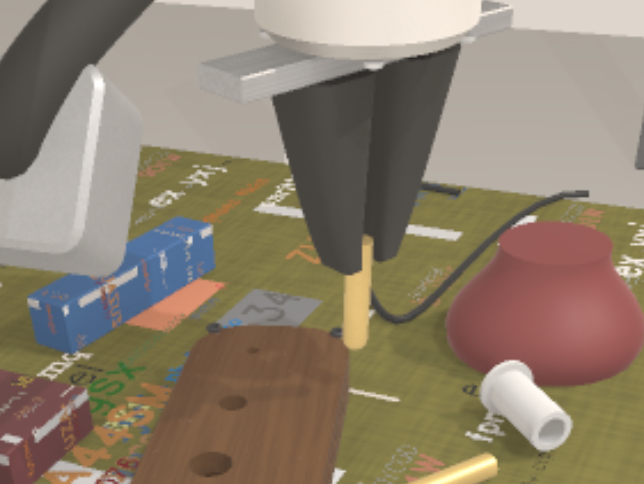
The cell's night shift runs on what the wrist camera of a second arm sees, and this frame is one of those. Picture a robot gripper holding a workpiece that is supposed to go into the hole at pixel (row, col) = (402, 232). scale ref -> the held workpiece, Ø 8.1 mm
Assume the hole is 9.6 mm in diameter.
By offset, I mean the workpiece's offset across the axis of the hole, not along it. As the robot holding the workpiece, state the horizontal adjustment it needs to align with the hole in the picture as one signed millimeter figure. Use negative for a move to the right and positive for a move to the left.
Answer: +40 mm
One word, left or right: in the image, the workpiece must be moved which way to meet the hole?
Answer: left
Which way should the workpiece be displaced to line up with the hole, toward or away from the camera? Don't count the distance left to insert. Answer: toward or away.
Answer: toward
